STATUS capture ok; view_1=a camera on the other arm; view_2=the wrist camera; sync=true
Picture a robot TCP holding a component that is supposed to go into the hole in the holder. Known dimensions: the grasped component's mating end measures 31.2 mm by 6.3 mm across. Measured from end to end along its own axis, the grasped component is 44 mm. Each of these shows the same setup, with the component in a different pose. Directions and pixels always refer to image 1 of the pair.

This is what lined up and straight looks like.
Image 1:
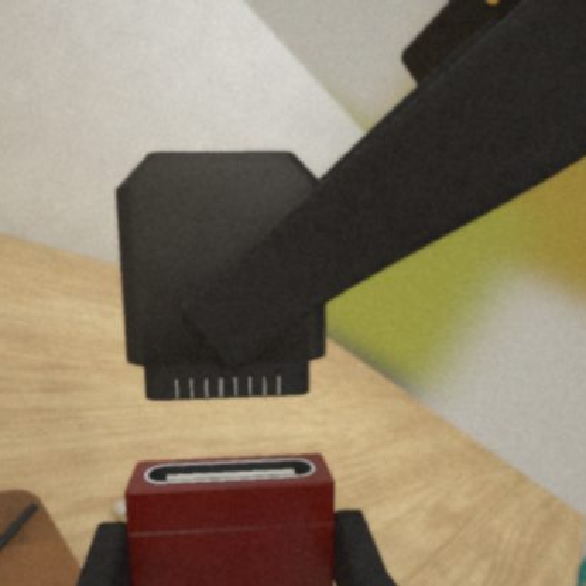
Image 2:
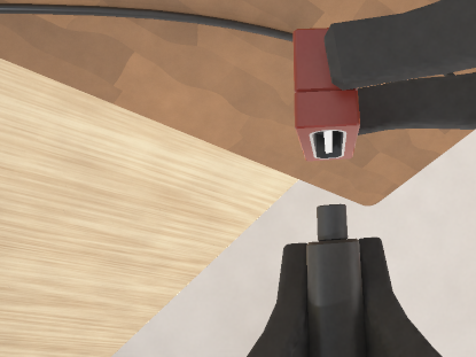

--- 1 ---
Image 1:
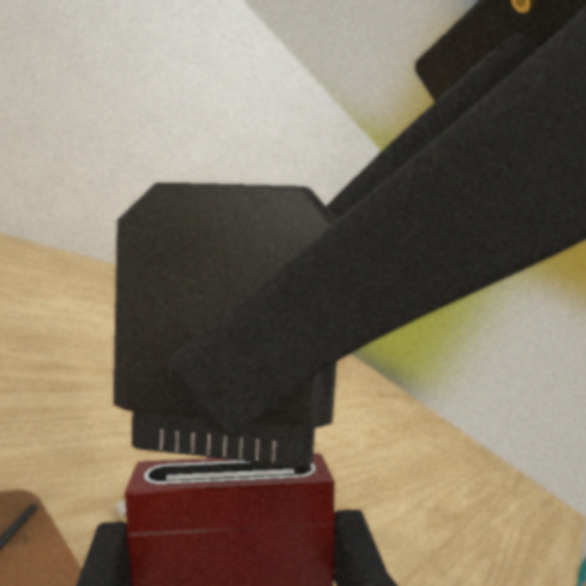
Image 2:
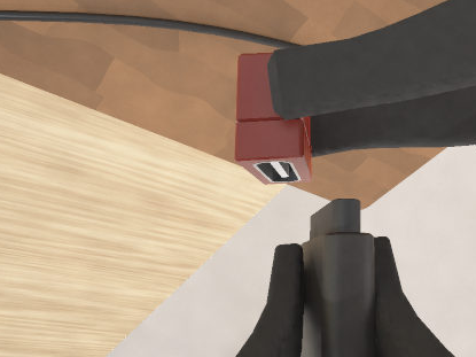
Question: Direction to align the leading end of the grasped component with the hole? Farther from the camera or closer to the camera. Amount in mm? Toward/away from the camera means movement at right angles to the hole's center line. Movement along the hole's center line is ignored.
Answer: 12.5 mm farther
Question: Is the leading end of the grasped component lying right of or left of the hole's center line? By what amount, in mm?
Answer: 1.7 mm left
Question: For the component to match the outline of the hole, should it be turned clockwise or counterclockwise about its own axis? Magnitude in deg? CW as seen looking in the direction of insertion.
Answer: 13° counterclockwise
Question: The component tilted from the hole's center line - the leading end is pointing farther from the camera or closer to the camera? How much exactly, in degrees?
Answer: 4° closer
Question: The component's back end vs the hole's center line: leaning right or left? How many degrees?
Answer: 4° right
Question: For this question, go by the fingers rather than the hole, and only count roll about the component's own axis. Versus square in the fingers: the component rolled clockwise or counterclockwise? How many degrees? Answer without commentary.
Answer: 13° clockwise
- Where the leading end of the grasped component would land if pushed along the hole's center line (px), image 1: (222, 502)
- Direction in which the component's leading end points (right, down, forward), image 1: [-0.05, 0.99, 0.12]

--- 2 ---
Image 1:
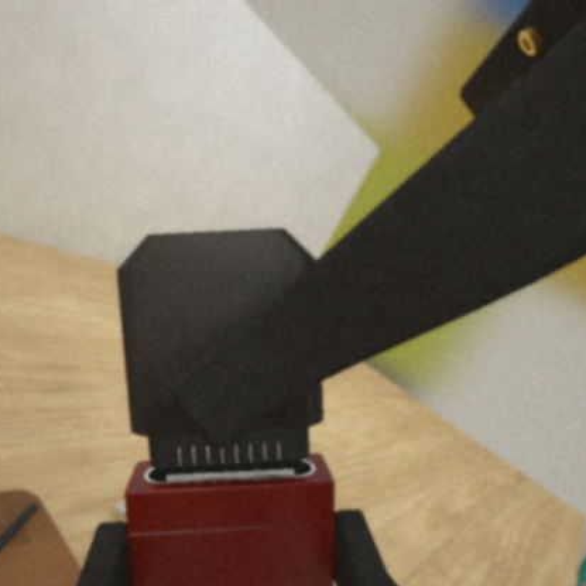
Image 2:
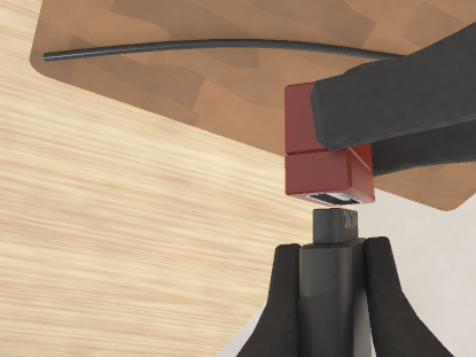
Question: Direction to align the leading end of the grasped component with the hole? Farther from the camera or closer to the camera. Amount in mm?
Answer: 0.0 mm
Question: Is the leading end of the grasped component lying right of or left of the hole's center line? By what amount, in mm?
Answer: 0.0 mm
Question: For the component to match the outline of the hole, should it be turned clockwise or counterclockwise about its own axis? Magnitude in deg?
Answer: 2° counterclockwise
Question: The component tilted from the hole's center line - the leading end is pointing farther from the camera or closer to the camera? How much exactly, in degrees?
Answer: 2° closer
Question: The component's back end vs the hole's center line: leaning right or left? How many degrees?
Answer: 2° left
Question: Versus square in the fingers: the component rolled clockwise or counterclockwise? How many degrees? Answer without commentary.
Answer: 11° counterclockwise
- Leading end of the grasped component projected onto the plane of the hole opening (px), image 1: (230, 470)
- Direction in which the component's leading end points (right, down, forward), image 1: [0.05, 0.99, 0.14]

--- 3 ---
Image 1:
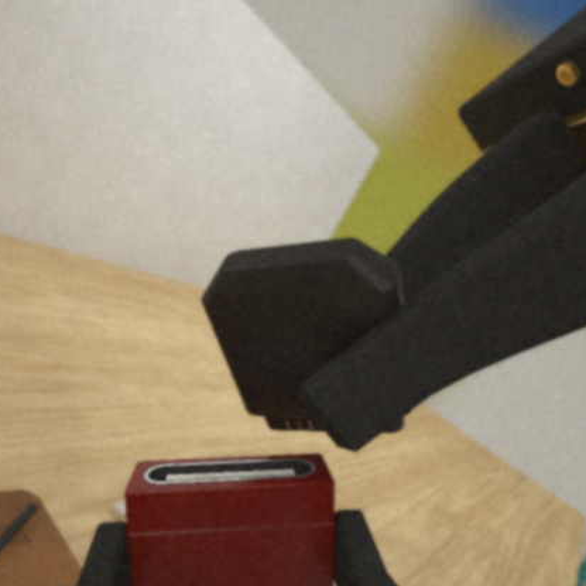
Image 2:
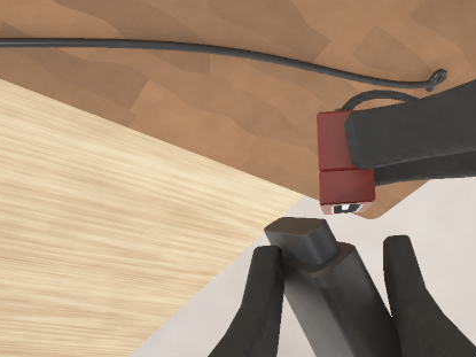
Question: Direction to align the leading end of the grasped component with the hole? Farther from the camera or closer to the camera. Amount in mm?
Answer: 16.2 mm closer
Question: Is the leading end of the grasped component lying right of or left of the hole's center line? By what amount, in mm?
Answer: 21.5 mm right
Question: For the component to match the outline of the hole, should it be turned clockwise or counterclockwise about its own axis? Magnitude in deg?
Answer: 23° counterclockwise
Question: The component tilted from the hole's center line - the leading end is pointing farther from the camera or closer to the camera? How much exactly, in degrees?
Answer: 27° farther
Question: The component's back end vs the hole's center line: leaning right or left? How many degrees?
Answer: 13° left
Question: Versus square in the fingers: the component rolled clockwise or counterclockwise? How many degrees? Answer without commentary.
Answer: 27° clockwise
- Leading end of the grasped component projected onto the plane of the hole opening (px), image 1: (332, 439)
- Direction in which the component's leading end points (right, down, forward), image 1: [0.27, 0.77, 0.59]

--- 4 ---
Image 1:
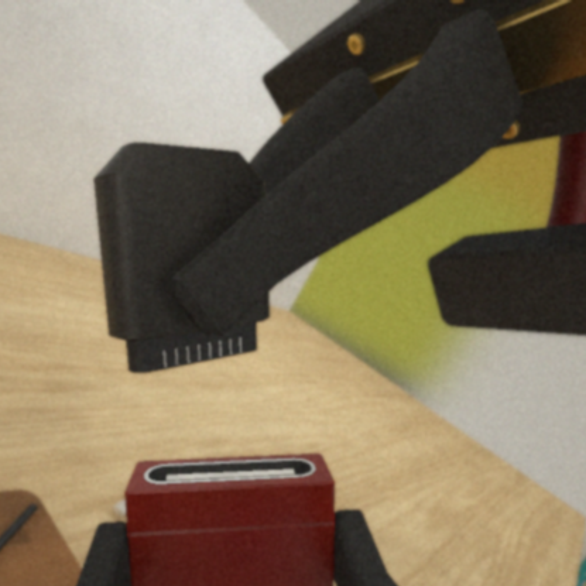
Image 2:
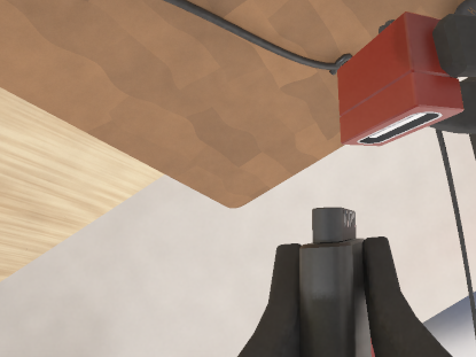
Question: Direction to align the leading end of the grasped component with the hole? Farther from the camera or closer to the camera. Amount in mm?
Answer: 15.3 mm closer
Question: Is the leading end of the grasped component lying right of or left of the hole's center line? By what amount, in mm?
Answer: 6.0 mm left
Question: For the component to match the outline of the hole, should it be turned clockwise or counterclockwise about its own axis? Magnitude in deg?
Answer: 34° clockwise
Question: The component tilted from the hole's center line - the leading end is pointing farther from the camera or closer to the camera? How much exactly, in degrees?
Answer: 0°
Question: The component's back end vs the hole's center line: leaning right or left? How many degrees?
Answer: 1° left
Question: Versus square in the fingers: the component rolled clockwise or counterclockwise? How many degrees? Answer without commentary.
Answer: 10° counterclockwise
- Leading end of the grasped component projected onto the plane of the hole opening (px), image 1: (200, 442)
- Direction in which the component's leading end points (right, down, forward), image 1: [0.04, 0.98, 0.18]
